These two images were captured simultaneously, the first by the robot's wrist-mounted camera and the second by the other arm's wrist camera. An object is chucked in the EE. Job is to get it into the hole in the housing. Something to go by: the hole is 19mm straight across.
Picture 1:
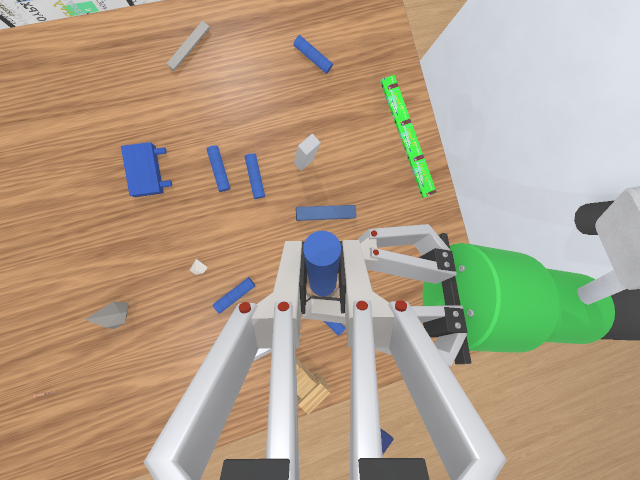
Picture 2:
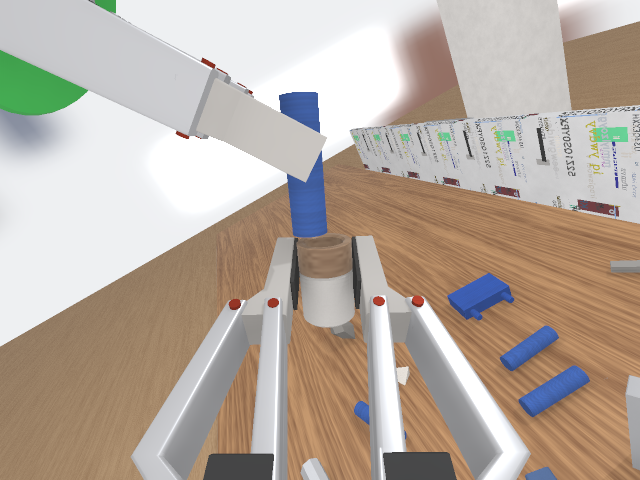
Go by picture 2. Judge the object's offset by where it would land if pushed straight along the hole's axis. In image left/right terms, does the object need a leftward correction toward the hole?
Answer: No
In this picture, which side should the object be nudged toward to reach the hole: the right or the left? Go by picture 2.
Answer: It should be nudged toward the right.
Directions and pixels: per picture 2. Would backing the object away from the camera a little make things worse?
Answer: No
